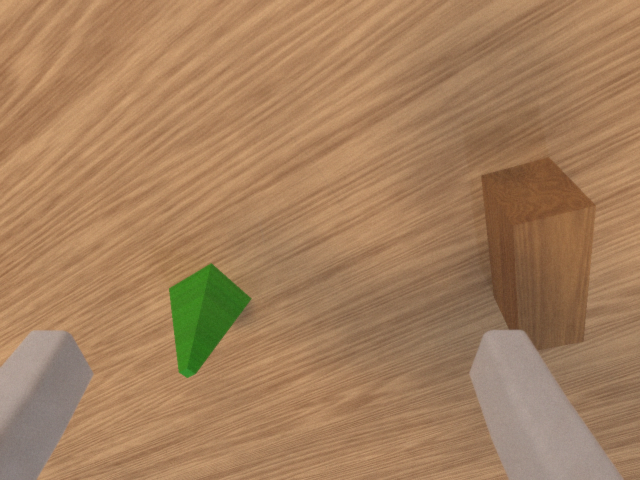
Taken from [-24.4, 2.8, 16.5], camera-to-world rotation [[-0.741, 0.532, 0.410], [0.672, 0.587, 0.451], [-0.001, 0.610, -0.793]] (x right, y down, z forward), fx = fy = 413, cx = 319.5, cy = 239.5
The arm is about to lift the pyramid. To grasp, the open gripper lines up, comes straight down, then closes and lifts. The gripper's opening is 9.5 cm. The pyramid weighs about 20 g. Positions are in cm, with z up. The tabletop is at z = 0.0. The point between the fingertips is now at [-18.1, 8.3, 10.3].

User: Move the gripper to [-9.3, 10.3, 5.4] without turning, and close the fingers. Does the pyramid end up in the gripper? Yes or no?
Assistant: No

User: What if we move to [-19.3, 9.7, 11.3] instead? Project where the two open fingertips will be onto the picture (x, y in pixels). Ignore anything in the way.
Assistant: [146, 398] and [567, 398]
